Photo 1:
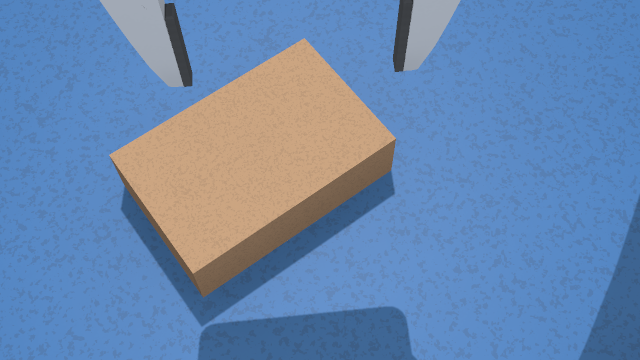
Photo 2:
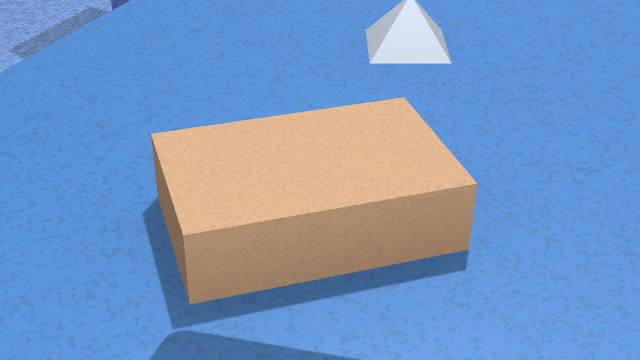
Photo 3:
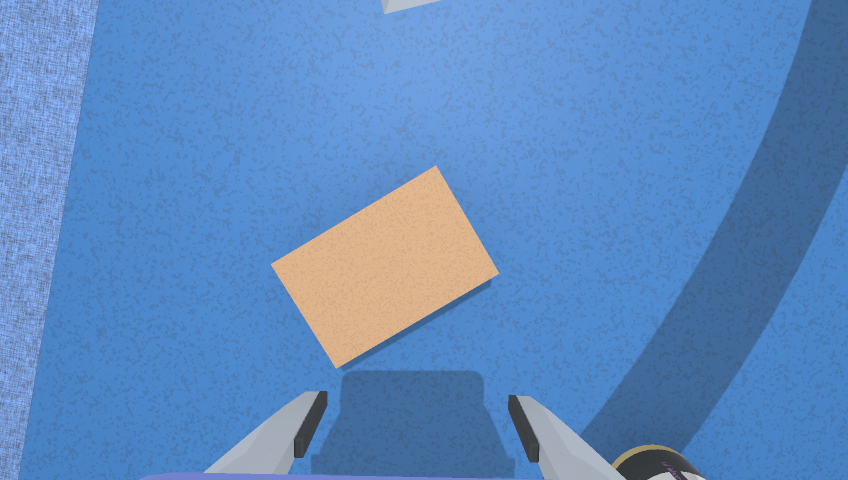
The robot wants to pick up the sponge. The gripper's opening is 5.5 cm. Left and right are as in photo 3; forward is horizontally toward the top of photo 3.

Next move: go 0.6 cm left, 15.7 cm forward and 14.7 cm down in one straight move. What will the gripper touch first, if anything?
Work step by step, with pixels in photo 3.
Path of the gripper's tip: (417, 400) to (409, 35)
Height above the table: 11.2 cm to -3.5 cm
After 16.4 cm, a finger hits the table at (467, 91).
Answer: The table
